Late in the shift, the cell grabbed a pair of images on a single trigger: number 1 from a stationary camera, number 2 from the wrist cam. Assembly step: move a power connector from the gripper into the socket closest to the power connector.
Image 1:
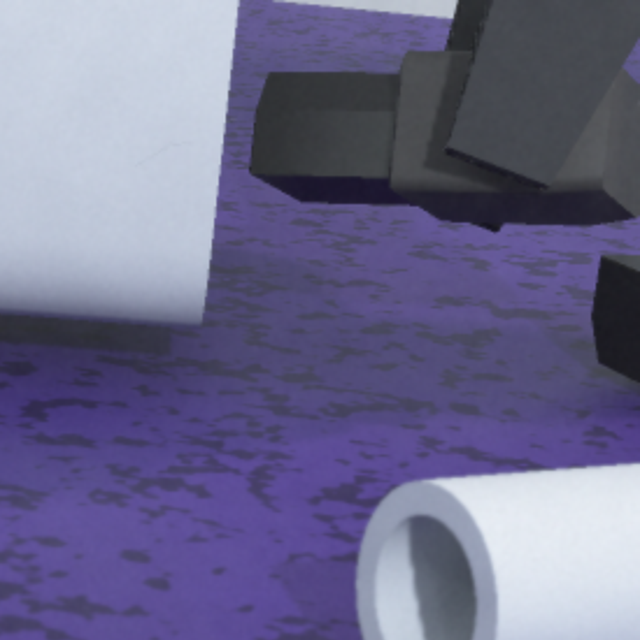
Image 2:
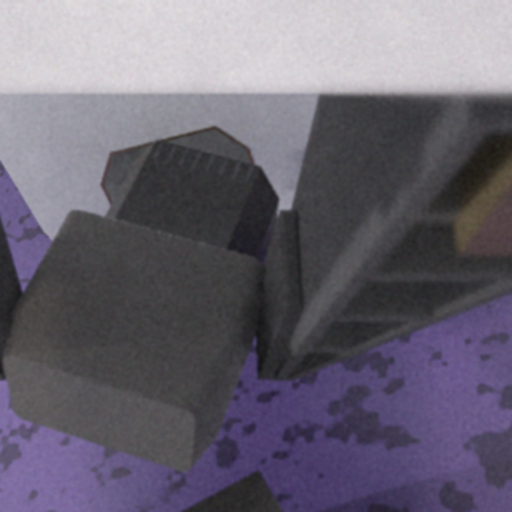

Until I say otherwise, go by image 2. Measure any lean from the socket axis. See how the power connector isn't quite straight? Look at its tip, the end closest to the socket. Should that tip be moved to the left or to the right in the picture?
Left
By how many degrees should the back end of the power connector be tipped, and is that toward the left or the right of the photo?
20°, toward the right.
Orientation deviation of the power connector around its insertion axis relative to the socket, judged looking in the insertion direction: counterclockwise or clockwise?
clockwise
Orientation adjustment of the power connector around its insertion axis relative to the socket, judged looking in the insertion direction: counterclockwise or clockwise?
counterclockwise
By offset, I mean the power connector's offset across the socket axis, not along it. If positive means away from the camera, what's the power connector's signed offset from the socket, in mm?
-5.1 mm
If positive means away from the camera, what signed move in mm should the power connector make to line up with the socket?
+5.1 mm
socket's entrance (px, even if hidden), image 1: (212, 171)
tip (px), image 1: (280, 136)
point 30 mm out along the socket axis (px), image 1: (463, 189)
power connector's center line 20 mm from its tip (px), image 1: (442, 139)
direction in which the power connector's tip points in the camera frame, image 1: [-0.88, -0.11, 0.46]
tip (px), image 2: (206, 184)
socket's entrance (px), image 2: (176, 173)
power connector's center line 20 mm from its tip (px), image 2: (159, 285)
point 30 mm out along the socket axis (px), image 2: (181, 330)
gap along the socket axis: 7.9 mm
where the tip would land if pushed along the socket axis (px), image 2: (204, 147)
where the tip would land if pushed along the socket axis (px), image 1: (215, 131)
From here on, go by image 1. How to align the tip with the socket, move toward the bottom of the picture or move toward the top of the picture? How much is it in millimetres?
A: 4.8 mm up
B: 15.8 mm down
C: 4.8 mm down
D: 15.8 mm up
C
